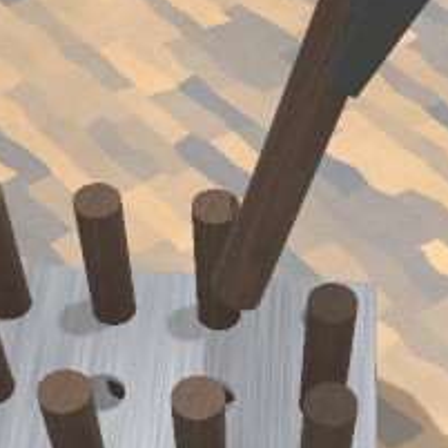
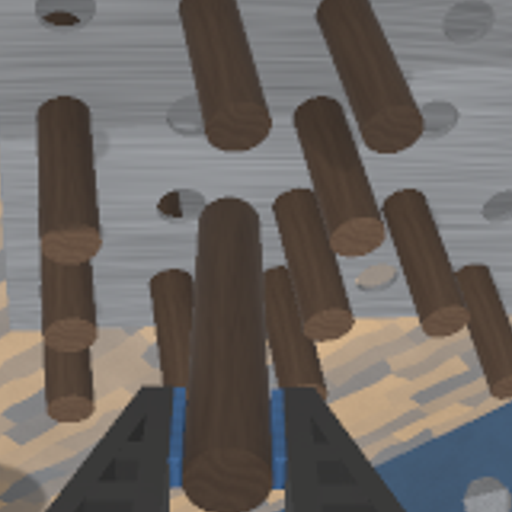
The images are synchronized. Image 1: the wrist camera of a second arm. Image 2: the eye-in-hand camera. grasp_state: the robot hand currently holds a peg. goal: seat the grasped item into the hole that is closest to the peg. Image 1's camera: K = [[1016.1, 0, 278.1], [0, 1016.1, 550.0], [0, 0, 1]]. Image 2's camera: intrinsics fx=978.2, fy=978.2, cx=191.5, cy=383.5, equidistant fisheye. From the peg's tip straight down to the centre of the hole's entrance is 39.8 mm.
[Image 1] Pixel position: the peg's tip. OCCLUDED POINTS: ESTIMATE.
[236, 292]
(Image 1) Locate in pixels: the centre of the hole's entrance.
[211, 397]
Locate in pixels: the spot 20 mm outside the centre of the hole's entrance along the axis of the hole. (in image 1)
[209, 346]
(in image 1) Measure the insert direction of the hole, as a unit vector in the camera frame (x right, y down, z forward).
[-0.03, 0.48, 0.88]
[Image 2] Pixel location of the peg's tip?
[229, 225]
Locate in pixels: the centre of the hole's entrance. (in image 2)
[193, 115]
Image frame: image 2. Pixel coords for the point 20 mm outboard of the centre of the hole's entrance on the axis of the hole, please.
[206, 178]
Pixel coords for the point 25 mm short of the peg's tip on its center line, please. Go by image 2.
[228, 295]
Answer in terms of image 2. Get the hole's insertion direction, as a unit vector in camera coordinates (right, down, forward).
[-0.13, -0.82, 0.56]
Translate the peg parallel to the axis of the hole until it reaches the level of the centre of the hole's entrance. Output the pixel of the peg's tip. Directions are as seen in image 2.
[200, 92]
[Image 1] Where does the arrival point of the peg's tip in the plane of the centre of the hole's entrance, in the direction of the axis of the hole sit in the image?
[237, 401]
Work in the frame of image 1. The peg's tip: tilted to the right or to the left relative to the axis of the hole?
Left
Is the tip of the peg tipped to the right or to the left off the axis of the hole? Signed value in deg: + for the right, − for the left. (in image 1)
-19
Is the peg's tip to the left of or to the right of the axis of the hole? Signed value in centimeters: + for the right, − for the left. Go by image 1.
0.64
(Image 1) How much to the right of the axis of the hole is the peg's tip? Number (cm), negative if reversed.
0.64
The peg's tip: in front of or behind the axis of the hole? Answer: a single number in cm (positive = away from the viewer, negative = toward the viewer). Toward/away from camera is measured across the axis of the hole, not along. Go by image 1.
-0.14
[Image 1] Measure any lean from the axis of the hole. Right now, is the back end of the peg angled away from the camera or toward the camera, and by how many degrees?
Away from the camera, 10 degrees
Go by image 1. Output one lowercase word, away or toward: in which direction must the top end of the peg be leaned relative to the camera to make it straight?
toward
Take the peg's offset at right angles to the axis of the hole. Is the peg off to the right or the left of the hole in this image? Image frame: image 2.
The right
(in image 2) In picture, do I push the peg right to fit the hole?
No
